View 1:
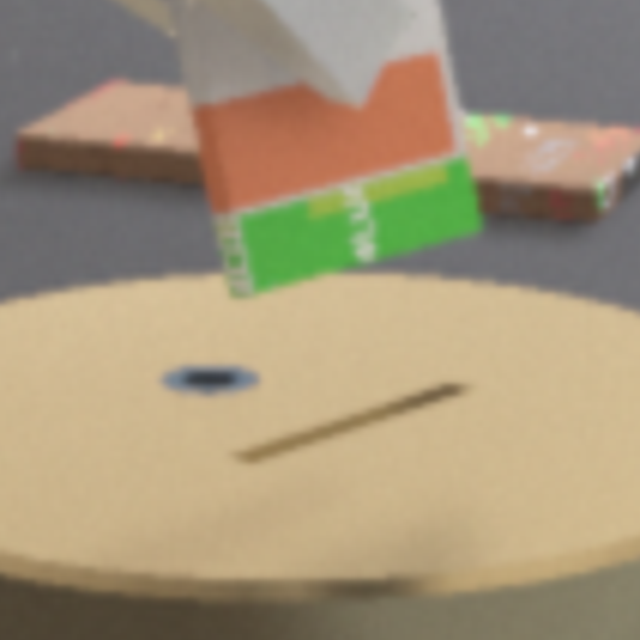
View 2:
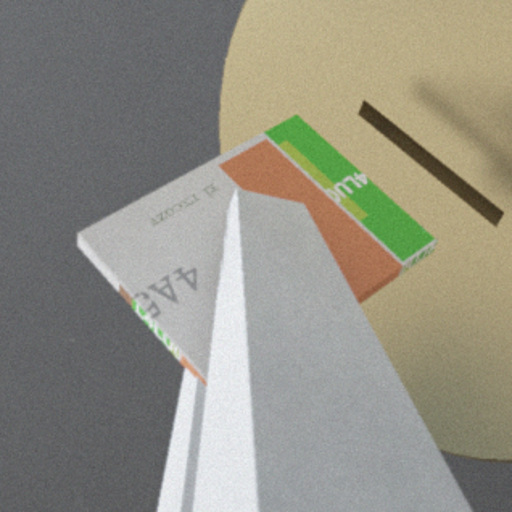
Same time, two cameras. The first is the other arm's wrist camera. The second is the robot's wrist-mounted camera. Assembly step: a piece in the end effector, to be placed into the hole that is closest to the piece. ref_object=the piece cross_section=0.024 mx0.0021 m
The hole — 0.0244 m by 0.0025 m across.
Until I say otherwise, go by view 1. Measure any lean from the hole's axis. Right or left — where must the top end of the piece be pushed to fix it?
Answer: It must be pushed to the right.
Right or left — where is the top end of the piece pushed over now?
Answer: It is pushed over to the left.
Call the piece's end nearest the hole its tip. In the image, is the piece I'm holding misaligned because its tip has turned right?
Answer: Yes
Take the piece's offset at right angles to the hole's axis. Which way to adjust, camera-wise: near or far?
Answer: Near.
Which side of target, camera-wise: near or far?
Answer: Far.
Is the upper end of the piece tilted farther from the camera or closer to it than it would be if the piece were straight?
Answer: farther
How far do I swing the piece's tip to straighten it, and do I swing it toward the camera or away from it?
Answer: 10°, away from the camera
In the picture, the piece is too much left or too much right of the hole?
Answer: Too much right
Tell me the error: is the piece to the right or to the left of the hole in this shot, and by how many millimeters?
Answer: To the right, 0.6 millimeters
